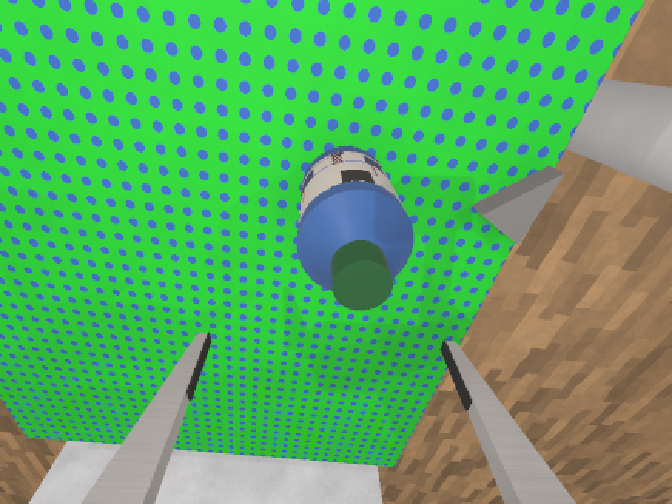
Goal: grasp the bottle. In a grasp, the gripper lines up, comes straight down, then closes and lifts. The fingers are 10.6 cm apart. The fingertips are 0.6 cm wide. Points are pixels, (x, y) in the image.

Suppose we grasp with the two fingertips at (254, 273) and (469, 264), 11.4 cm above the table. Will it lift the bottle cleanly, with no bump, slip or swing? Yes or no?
Yes
